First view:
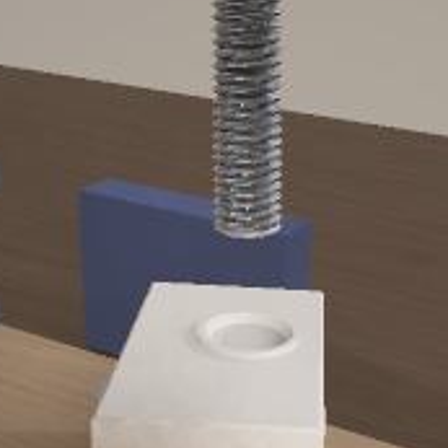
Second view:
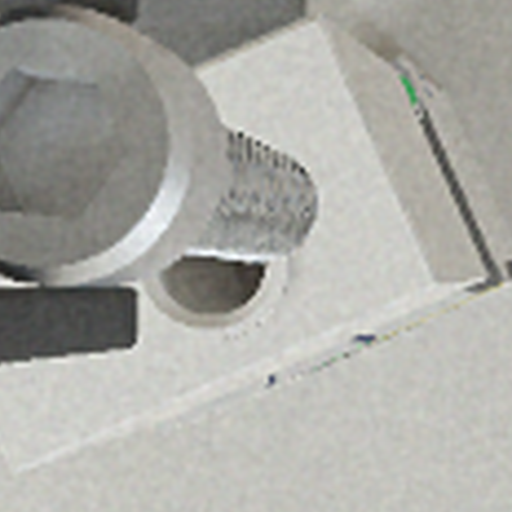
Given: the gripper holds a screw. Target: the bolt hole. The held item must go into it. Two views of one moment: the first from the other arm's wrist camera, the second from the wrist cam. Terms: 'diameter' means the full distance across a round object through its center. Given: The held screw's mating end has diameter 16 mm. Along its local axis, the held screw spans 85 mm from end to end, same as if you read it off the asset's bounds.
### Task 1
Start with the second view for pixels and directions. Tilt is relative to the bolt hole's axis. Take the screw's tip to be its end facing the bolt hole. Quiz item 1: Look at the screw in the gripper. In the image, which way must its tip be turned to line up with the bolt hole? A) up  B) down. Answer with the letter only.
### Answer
A
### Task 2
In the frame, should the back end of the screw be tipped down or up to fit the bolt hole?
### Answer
down
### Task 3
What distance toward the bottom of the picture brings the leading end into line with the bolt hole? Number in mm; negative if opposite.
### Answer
8
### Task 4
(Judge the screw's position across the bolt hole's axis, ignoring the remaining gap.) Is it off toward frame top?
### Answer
Yes
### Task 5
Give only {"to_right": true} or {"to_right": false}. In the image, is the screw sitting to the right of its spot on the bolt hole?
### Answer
{"to_right": true}
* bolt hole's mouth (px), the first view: (248, 330)
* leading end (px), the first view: (247, 228)
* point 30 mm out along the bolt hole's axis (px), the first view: (252, 204)
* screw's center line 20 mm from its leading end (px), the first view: (247, 143)
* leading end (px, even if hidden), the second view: (263, 206)
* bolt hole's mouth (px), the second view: (207, 260)
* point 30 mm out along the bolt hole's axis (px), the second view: (149, 261)
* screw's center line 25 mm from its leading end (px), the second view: (217, 193)
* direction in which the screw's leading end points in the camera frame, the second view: [-0.01, 0.00, 1.00]
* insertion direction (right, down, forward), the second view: [-0.01, -0.03, 1.00]
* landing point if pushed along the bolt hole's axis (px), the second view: (292, 210)
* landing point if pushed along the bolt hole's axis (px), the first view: (245, 304)
